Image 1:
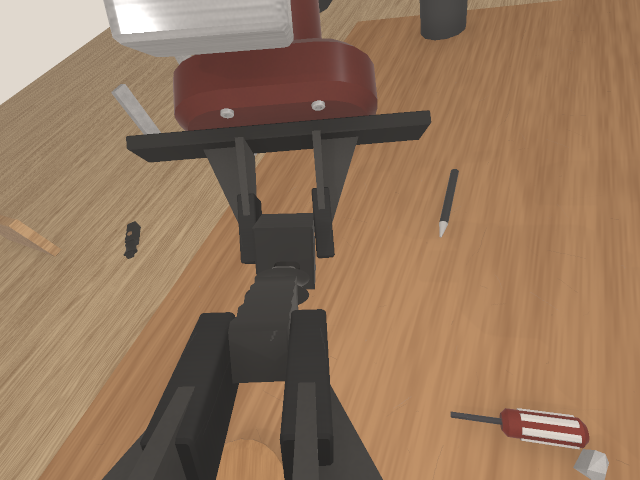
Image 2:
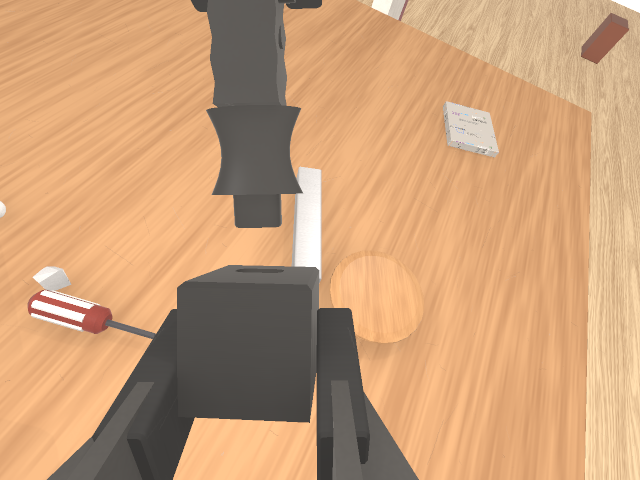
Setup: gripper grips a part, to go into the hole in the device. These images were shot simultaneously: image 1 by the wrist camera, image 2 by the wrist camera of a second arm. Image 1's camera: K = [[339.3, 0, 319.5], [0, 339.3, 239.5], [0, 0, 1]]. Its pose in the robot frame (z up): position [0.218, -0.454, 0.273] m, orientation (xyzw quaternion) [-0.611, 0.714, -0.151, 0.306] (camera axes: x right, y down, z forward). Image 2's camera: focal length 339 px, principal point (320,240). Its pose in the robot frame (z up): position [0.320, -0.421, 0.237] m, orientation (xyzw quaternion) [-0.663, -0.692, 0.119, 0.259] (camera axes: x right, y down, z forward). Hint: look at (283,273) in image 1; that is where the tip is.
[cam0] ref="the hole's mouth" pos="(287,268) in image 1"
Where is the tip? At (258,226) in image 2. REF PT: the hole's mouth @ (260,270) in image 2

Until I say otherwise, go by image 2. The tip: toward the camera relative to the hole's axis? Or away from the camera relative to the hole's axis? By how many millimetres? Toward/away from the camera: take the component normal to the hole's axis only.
Toward, 2.2 mm
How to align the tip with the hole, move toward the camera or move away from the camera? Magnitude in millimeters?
Away, 2.2 mm
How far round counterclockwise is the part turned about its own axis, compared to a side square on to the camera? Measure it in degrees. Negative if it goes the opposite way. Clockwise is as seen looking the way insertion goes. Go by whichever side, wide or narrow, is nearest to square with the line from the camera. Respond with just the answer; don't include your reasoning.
-13
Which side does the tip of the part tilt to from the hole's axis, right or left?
Right
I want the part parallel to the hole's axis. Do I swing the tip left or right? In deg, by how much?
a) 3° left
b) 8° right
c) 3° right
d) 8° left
a
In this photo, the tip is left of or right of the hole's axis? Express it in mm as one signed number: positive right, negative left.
-0.4
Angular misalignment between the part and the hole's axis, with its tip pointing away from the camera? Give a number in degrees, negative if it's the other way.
6
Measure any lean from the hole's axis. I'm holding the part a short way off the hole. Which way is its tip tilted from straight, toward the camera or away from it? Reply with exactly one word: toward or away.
away
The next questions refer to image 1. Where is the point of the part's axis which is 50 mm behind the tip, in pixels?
(262,344)
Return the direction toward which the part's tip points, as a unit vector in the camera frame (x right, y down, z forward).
[-0.02, -0.19, 0.98]
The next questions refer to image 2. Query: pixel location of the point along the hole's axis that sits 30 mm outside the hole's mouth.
(261,124)
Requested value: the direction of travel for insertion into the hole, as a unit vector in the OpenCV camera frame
[-0.02, 1.00, 0.04]
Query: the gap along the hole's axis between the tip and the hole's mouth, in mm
9.3 mm
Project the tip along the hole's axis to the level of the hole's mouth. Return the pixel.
(258,272)
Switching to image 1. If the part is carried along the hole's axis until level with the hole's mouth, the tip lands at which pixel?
(286,263)
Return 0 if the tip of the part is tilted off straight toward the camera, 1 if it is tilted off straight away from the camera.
1
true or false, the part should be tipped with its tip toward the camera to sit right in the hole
true
